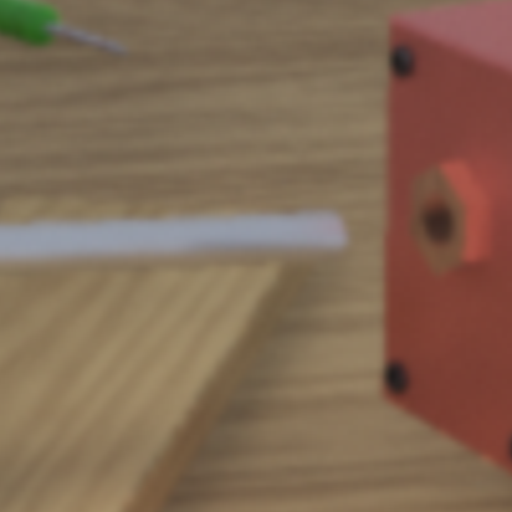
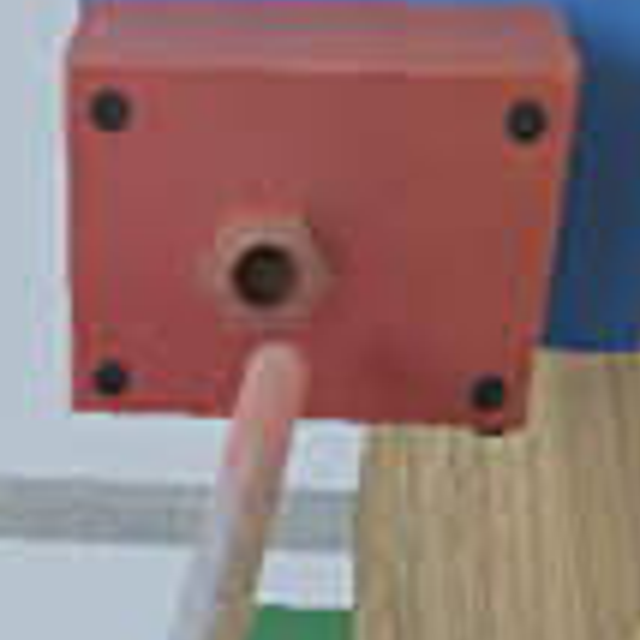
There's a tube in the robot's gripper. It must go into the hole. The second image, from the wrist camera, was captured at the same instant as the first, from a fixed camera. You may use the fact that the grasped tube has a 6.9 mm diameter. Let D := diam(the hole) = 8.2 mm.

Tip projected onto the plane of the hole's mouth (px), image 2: (279,324)
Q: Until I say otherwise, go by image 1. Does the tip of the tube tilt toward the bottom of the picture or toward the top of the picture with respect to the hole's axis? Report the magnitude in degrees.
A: Down, 6°
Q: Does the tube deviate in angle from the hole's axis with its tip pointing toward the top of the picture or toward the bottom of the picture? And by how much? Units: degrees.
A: Down, 6°
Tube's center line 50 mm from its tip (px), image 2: (214,612)
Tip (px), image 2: (278,370)
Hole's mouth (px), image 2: (265,276)
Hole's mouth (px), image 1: (437,220)
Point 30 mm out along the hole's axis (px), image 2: (258,383)
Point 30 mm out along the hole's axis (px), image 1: (249,251)
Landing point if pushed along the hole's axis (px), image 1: (415,223)
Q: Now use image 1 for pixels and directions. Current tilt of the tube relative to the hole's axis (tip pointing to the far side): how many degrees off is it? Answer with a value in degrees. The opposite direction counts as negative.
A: 0
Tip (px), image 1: (332,237)
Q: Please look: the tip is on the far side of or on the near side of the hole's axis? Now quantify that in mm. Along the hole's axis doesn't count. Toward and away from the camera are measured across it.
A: Far side, 6 mm
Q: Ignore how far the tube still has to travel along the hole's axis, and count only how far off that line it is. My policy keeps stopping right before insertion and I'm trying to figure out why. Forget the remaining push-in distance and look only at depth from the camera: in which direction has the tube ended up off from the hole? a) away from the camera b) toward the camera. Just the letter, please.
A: a
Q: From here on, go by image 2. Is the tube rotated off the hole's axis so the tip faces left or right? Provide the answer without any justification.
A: Right
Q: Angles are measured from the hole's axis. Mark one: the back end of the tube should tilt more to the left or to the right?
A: right
